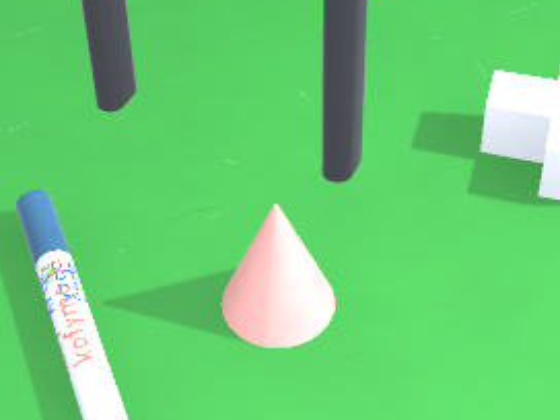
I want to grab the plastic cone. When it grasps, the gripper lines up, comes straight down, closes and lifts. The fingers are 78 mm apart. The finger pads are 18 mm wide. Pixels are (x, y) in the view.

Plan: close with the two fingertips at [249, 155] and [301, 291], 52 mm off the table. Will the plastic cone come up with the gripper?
Yes
